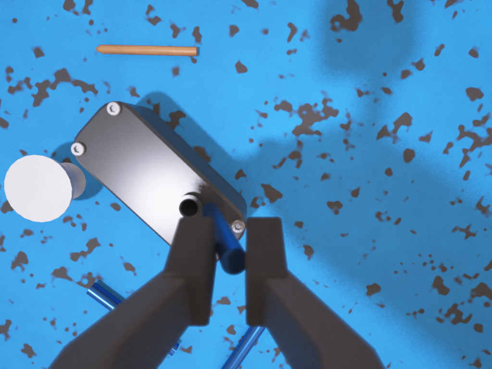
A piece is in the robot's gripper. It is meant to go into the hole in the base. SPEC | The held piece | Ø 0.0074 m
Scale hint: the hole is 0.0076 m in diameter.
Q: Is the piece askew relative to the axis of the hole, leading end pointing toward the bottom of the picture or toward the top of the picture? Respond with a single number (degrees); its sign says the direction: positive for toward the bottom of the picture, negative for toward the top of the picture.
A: 0
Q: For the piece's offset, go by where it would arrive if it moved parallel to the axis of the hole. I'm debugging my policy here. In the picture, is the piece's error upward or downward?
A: Downward
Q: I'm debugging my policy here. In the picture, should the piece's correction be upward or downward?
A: Upward
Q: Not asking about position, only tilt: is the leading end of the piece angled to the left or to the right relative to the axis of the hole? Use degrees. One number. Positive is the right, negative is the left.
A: -13
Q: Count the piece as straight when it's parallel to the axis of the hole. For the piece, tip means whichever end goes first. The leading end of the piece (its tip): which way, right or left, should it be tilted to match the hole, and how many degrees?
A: Right, 13°
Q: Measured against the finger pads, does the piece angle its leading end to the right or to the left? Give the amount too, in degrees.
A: left, 13°
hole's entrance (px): (189, 208)
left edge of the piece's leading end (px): (201, 211)
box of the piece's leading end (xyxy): [201, 202, 218, 218]
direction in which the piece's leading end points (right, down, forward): [-0.21, -0.15, 0.97]
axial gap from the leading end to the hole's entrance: 1 mm
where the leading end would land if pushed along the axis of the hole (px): (210, 210)
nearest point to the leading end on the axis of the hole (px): (188, 209)
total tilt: 13°
